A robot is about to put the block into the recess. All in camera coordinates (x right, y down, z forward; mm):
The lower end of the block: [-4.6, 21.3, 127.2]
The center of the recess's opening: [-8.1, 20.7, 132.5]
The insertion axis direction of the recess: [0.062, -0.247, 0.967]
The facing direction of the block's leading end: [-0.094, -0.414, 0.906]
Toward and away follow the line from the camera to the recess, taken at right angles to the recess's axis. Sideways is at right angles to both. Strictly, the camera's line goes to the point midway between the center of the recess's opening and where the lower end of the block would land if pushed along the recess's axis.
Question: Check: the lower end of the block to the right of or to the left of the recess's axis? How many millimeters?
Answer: Right, 3.5 mm

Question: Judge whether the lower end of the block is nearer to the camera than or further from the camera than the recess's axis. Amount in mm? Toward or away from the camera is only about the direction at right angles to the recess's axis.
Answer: Nearer, 1.7 mm

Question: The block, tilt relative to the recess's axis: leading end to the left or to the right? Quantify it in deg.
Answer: Left, 11 degrees

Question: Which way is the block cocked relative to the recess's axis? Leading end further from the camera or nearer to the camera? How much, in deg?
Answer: Nearer, 8 degrees
